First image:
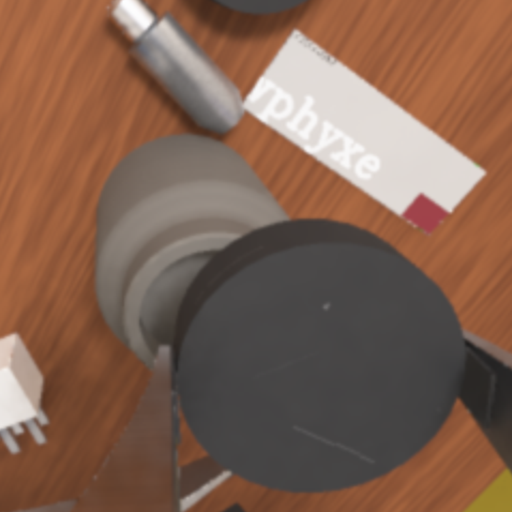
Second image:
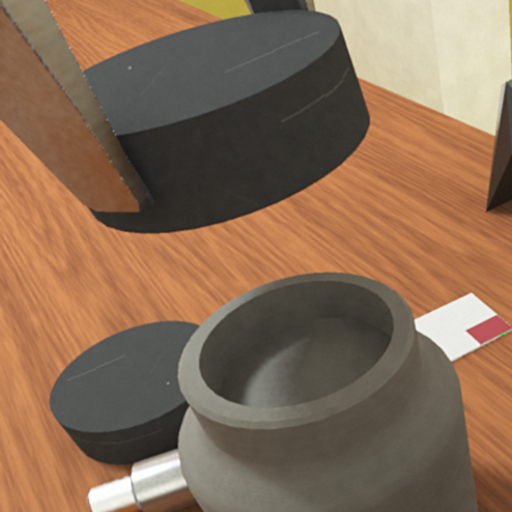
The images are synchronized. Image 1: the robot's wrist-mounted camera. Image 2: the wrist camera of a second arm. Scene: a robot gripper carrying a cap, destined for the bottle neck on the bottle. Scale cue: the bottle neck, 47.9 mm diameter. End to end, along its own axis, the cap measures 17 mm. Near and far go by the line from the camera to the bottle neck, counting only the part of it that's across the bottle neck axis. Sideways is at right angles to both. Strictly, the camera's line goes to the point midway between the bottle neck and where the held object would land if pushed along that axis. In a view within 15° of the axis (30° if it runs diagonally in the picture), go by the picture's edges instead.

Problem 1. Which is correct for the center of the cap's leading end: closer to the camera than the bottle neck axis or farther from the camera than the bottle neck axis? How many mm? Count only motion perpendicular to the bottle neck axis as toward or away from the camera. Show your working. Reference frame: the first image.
The first image: leading end at (298, 339), bottle neck at (211, 316)
The second image: leading end at (234, 153), bottle neck at (298, 337)
Let g be the gap along the axis, d the offset away from the first image's camera, and s the offset to the right in the first image
s ≈ 16.8 mm
In the first image it looks 10.0 mm out along the axis: 0.52 g + 0.85 d - 0.08 s = 10.0
In the second image it looks 36.8 mm out along the axis: 0.79 g - 0.23 d + 0.56 s = 36.8
Solving: g = 32.7 mm, d = -6.7 mm
=> Closer, 6.7 mm
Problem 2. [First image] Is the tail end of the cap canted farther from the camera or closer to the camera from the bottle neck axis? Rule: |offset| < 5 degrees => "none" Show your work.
Leading end at (298, 339)
10 mm back along its center line: (310, 361)
If it were straight, that would be at (313, 365)
The difference has a component of 4.8 px closer to the camera
At about 4.06 px/mm, that's 4.8 / 4.06 = 1.2 mm
Its tail end leans asin(1.2 / 10) = 7° that way, so its leading end points farther from the camera
=> Closer
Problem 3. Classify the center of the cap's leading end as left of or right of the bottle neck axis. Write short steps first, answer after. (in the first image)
Leading end at (298, 339), bottle neck at (211, 316)
Gap along the axis ≈ 32.6 mm
Pushed straight on, it lands at (263, 273)
Its miss has a component of 64.2 px right
Scale that way ≈ 3.83 px/mm
Offset = 64.2 / 3.83 = 16.8 mm
=> Right
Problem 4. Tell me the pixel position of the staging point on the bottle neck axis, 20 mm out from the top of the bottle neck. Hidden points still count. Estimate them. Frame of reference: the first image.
(225, 357)
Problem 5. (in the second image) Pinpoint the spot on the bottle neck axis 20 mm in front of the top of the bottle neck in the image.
(268, 255)
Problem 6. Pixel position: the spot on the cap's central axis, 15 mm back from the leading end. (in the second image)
(194, 74)
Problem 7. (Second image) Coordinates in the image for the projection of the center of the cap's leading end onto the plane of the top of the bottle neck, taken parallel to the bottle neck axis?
(283, 290)
